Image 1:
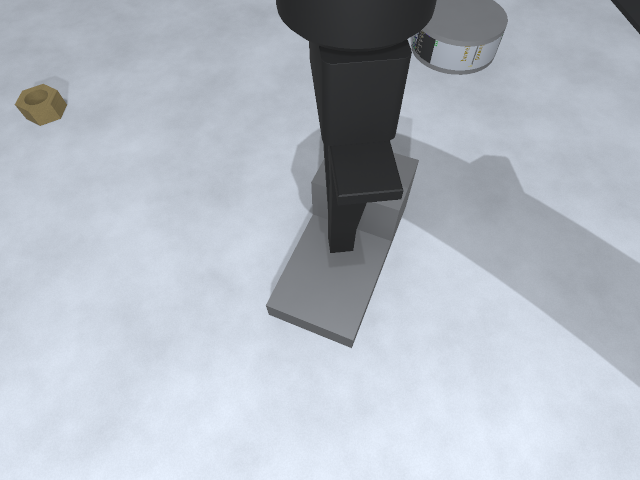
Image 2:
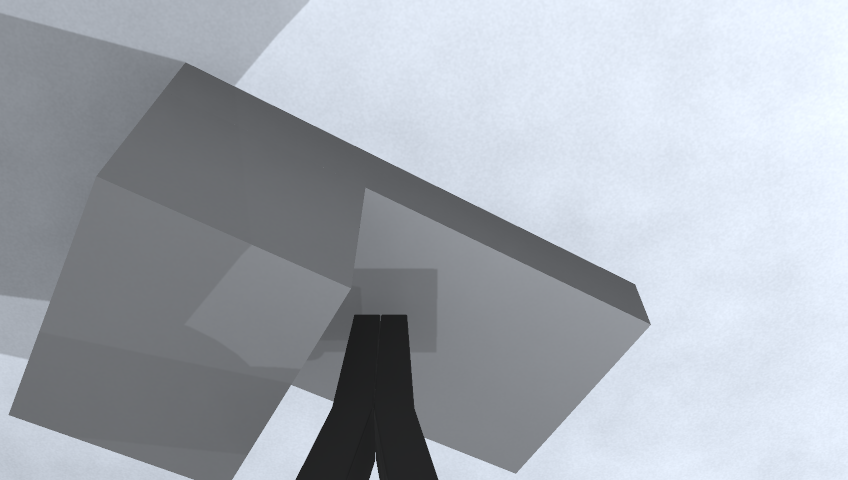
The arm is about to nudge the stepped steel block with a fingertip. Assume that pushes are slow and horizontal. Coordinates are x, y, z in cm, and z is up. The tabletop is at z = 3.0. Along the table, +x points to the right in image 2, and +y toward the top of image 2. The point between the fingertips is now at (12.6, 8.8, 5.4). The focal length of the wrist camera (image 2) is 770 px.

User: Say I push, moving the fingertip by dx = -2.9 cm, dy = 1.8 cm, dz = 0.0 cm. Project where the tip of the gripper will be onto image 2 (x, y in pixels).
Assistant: (245, 277)

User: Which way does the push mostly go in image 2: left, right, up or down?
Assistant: left

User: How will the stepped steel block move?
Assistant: It slides along with almost no turn.

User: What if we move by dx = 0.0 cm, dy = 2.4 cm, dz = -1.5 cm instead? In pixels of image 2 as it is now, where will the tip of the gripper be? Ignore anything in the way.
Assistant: (382, 217)

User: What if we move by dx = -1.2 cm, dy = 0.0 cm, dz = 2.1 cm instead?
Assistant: (319, 405)

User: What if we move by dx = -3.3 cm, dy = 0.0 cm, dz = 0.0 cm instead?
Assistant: (236, 341)

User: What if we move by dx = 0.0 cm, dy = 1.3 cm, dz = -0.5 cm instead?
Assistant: (380, 281)

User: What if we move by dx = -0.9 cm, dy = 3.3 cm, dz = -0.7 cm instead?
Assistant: (336, 199)

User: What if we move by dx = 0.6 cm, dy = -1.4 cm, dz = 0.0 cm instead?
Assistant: (409, 387)
